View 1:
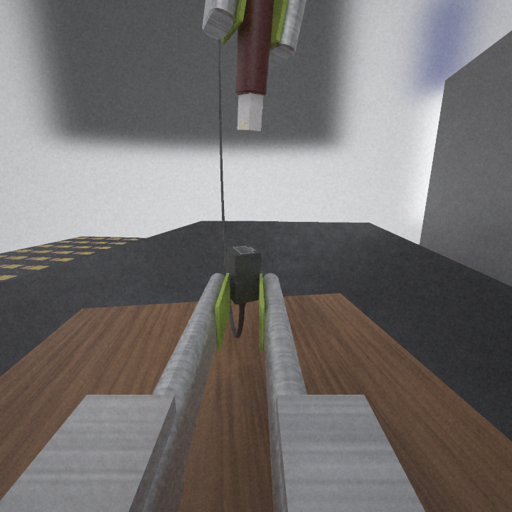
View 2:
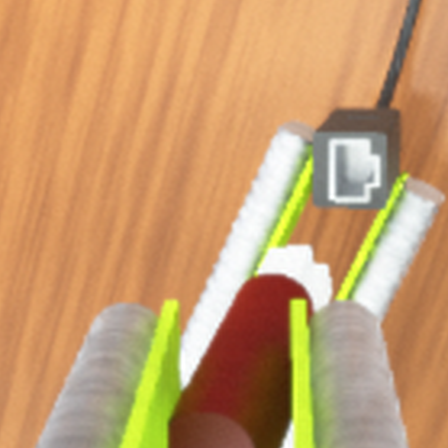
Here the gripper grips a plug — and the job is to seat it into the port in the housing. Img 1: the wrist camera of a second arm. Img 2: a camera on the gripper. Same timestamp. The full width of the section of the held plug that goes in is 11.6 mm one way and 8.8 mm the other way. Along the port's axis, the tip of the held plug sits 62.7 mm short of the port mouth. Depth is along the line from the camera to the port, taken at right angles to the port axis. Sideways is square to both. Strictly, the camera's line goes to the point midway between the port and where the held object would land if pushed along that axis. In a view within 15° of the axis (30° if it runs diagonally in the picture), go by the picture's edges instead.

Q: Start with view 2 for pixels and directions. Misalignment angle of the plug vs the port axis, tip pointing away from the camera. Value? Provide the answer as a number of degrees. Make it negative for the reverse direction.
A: -5.6
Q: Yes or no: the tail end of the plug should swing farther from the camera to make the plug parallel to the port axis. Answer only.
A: no
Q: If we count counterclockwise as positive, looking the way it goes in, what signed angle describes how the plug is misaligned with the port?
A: 7.2°
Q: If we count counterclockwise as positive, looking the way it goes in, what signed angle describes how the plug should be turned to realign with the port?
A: -7.2°
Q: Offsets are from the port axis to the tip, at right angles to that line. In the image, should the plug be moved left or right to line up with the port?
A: Left
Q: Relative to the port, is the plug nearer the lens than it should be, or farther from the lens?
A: Farther
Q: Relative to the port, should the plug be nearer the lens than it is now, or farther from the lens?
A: Nearer
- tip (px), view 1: [248, 130]
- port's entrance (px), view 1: [243, 249]
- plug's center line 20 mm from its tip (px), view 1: [251, 81]
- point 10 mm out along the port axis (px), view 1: [243, 233]
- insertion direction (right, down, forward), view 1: [-0.03, 0.94, 0.33]
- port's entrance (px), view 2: [349, 170]
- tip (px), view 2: [296, 279]
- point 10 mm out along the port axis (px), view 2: [342, 181]
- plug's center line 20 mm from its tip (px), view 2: [271, 336]
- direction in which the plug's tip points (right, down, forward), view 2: [0.17, -0.36, 0.91]
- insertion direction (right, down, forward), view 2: [0.17, -0.26, 0.95]
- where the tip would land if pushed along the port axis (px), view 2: [349, 188]
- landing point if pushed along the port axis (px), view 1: [245, 251]
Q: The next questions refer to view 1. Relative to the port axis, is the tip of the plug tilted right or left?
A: left
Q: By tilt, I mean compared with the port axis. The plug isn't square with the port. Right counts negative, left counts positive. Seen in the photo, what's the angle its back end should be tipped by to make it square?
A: 2.1°
